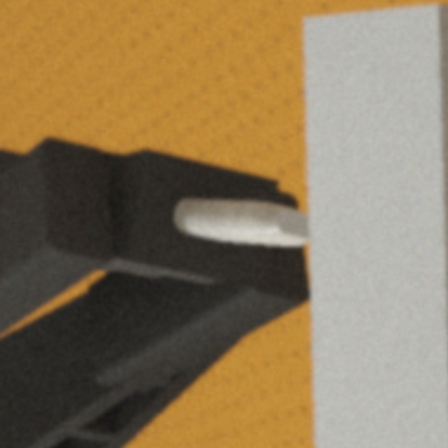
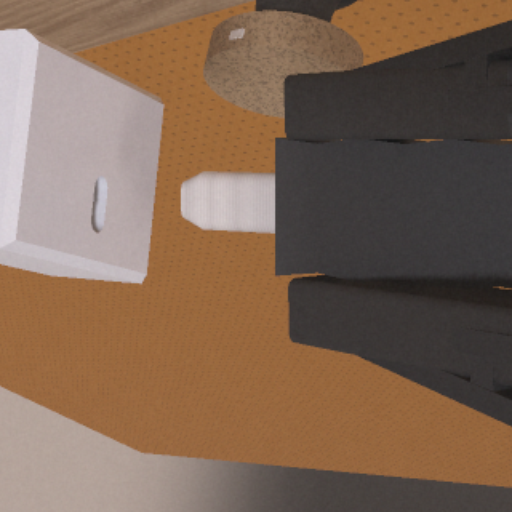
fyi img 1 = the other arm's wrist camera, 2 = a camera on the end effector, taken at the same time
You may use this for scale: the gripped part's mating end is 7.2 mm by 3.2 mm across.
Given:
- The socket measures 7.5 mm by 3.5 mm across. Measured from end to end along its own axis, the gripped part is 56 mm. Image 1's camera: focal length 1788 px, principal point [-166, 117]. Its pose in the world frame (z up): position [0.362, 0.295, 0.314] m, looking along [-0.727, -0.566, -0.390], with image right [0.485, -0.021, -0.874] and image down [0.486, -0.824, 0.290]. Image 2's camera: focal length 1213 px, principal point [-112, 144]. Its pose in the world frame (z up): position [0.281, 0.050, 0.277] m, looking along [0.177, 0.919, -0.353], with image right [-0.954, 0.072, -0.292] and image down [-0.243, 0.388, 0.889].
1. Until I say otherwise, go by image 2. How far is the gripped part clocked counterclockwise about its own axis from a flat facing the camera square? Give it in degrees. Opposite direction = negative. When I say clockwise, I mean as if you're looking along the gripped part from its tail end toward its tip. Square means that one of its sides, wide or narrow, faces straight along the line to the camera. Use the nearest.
4.6
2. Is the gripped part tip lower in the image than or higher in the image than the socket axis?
Higher
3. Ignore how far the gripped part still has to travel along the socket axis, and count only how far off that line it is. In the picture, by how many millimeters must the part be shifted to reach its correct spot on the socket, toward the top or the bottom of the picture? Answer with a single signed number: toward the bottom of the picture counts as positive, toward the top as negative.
+1.1 mm
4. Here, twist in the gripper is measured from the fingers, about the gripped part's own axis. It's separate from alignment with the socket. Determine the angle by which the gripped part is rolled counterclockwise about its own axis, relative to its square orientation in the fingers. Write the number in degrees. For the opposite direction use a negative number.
0.0
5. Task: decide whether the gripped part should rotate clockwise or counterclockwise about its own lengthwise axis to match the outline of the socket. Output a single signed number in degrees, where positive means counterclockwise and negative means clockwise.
-13.1
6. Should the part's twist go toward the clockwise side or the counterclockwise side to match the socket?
clockwise
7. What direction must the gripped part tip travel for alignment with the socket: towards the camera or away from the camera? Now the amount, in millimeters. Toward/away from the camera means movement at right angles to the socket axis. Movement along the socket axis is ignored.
Away, 0.6 mm
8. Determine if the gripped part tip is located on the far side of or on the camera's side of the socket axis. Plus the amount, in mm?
Camera's side, 0.6 mm
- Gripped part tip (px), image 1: [297, 225]
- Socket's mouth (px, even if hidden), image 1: [384, 221]
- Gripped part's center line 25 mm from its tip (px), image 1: [139, 216]
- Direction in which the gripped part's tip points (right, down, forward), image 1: [0.41, -0.02, -0.91]
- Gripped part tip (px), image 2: [184, 199]
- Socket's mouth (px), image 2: [99, 204]
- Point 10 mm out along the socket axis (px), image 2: [169, 207]
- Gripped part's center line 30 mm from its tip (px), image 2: [438, 209]
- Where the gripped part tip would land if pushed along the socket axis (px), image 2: [97, 196]
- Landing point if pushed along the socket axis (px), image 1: [393, 230]
